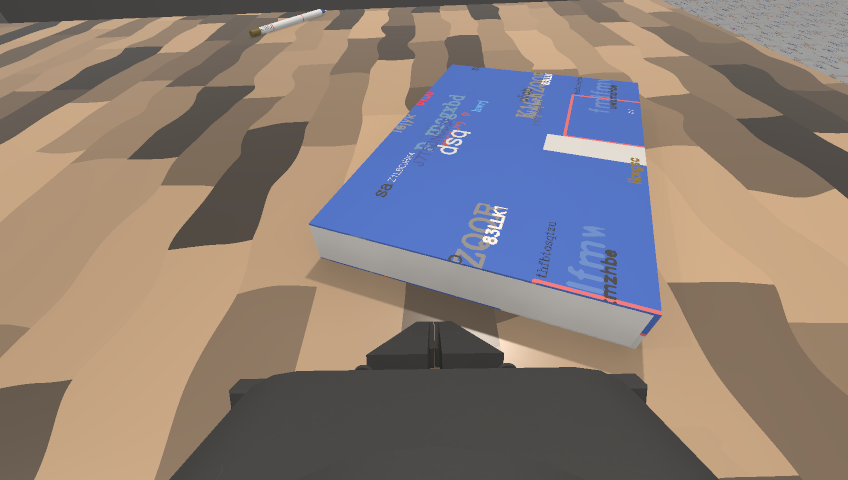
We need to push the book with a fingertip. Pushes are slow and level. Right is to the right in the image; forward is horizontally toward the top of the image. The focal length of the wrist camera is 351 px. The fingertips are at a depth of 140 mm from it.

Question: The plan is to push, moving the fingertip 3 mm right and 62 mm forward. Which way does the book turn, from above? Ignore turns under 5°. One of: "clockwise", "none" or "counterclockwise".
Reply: clockwise
